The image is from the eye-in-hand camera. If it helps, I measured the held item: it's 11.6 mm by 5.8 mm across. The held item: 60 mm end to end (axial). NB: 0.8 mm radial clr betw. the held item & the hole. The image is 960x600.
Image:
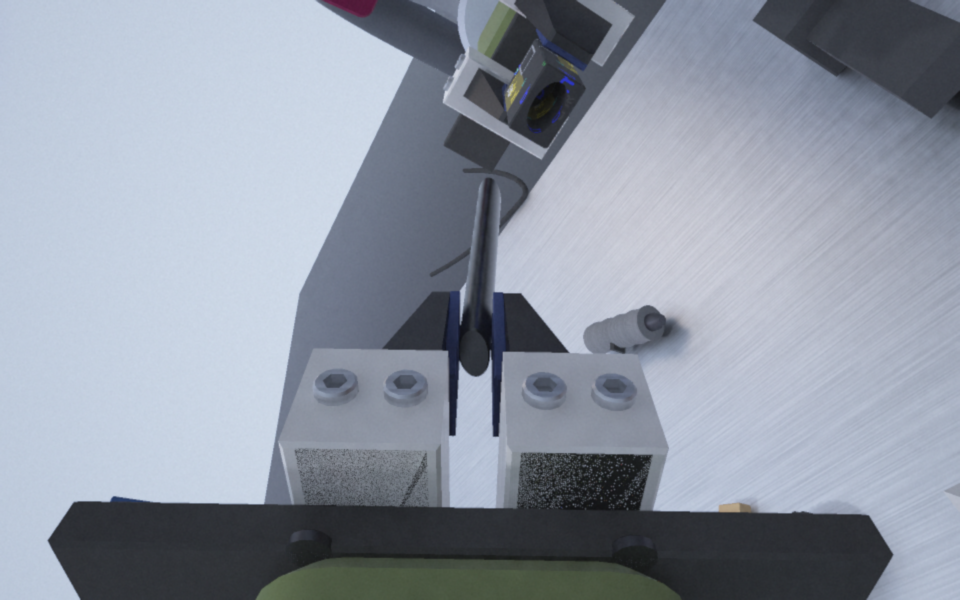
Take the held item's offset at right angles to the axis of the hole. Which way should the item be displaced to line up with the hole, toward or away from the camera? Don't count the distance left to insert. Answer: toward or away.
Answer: toward
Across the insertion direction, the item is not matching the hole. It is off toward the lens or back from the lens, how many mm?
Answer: Back from the lens, 20 mm.
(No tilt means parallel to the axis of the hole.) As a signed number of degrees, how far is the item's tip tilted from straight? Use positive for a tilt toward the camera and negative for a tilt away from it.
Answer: +3°
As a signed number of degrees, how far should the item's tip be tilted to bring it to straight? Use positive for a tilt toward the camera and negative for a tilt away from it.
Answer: -3°
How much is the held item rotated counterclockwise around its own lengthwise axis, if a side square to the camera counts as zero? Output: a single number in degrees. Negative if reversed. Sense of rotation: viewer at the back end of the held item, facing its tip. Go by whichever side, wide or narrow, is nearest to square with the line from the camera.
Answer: 8
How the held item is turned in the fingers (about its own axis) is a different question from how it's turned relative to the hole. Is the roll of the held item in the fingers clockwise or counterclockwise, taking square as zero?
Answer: Counterclockwise
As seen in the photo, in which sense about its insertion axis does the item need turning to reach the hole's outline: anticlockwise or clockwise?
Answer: clockwise
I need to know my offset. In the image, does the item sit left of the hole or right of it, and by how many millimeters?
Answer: Left of it, 17 mm
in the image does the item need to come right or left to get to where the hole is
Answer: right
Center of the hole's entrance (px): [546, 108]
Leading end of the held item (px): [489, 197]
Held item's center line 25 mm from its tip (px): [484, 249]
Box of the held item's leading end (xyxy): [478, 177, 500, 217]
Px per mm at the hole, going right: 4.3
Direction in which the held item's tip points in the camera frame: [0.06, -0.59, 0.80]
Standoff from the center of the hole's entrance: 0.1 cm
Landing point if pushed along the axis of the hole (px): [489, 196]
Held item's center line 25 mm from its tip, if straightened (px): [490, 242]
